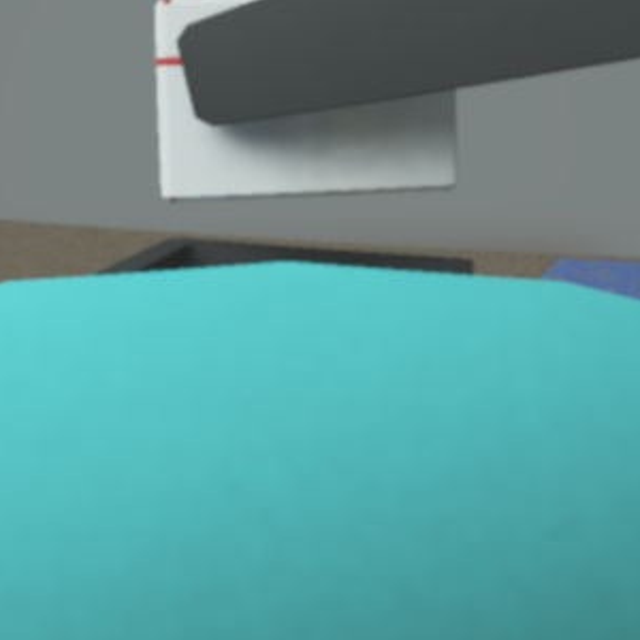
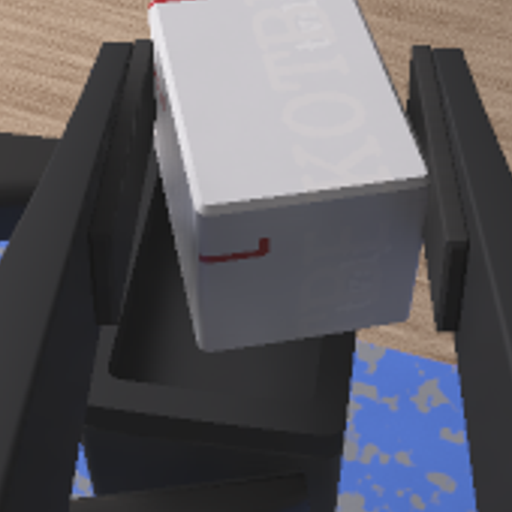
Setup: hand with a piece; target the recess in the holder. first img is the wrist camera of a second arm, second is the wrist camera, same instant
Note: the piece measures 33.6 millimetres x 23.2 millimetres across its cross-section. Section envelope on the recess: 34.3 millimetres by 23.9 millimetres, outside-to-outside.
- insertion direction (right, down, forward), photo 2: [-0.01, 0.73, 0.69]
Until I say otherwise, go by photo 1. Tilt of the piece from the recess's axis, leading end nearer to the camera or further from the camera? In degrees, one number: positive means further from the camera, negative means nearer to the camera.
-2
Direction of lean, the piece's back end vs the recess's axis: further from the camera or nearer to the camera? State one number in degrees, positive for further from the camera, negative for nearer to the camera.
2
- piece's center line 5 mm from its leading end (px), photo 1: (301, 146)
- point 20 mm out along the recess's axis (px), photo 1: (294, 103)
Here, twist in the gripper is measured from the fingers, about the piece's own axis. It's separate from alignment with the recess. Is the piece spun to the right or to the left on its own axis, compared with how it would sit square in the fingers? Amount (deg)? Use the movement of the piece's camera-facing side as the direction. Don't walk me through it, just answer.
right, 13°
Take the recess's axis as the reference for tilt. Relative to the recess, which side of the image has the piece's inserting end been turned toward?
Right
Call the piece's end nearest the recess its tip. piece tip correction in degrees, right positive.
-3
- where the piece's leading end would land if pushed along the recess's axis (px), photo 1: (300, 263)
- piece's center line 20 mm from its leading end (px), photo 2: (280, 97)
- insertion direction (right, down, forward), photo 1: [-0.03, 1.00, 0.09]
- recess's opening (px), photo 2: (231, 272)
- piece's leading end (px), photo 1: (302, 186)
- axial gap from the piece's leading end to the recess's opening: 9.6 mm
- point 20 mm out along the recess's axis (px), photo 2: (228, 162)
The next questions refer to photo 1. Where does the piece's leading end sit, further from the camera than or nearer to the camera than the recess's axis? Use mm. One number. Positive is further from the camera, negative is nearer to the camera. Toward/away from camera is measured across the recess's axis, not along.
5.0
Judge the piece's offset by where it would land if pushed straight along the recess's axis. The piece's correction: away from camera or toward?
Toward the camera.
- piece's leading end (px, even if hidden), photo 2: (274, 227)
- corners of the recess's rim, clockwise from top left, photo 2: (161, 158), (342, 177), (313, 403), (105, 377)
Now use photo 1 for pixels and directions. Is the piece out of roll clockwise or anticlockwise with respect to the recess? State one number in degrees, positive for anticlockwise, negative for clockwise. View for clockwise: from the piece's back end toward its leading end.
20
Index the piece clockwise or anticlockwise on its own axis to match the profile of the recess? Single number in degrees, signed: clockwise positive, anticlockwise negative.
20
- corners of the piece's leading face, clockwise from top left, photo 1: (172, 183), (410, 173), (453, 190), (168, 202)
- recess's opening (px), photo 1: (290, 272)
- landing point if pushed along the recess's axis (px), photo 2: (273, 277)
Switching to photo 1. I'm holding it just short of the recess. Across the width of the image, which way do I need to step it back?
To the left.
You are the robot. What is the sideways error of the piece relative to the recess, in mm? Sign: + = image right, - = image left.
+1.2 mm
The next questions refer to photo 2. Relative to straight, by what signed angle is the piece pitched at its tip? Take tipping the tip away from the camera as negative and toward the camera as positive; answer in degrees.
+4°
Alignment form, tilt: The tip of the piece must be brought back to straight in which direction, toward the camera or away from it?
The tip must be brought back 4° away from the camera.
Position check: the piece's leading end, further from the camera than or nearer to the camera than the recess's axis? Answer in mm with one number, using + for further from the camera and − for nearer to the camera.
-0.8
